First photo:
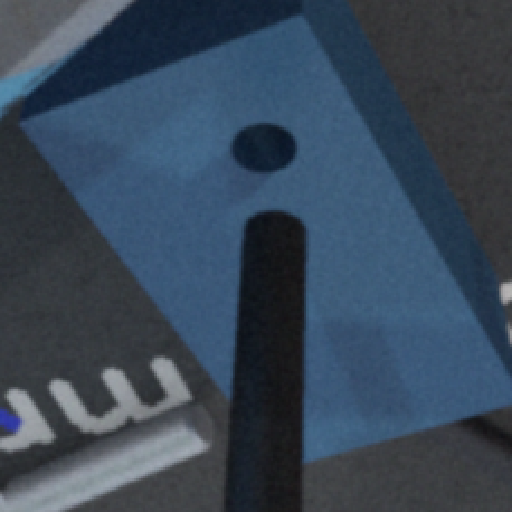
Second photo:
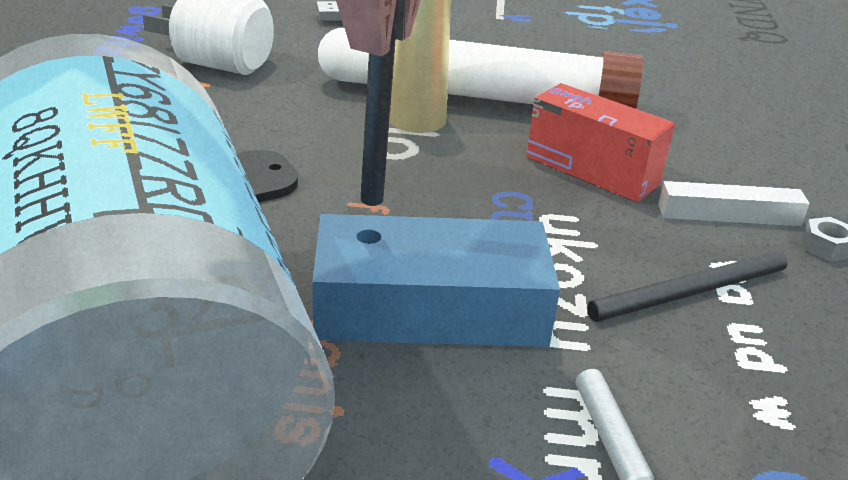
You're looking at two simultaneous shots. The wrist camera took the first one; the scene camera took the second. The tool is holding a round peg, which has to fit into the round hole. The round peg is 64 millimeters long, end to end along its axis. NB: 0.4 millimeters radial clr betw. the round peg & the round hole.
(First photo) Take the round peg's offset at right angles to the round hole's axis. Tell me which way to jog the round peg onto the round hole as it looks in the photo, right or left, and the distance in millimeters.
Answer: Left, 1 millimeter
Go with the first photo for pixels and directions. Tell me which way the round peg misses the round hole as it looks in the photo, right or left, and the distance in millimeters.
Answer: Right, 1 millimeter
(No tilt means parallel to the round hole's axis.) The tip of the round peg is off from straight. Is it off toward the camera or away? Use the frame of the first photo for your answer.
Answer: toward
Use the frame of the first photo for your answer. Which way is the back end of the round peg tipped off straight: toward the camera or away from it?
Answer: The back end is tipped away from the camera.
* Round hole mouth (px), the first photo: [264, 148]
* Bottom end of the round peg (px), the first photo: [275, 229]
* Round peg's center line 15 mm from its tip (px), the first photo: [268, 379]
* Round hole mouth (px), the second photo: [368, 236]
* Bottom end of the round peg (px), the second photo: [371, 200]
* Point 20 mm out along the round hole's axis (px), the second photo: [371, 167]
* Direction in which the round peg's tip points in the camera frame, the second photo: [-0.08, 0.79, 0.61]
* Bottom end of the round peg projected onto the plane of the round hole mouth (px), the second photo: [370, 234]
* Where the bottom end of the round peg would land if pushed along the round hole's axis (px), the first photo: [273, 148]
